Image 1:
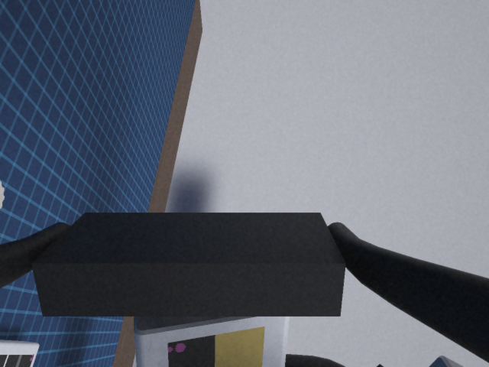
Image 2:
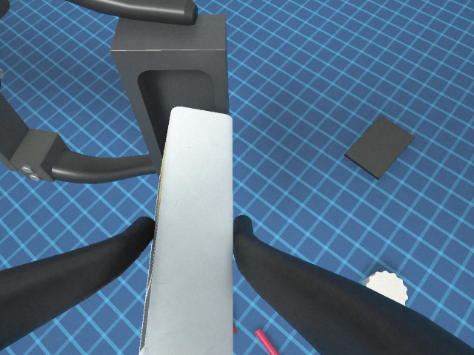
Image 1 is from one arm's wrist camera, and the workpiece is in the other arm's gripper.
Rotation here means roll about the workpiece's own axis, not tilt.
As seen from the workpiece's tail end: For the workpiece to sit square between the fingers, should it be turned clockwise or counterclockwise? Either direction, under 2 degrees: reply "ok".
counterclockwise

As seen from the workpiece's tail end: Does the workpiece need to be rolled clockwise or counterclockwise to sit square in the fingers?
counterclockwise

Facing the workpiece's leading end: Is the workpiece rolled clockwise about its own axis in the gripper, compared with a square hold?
no
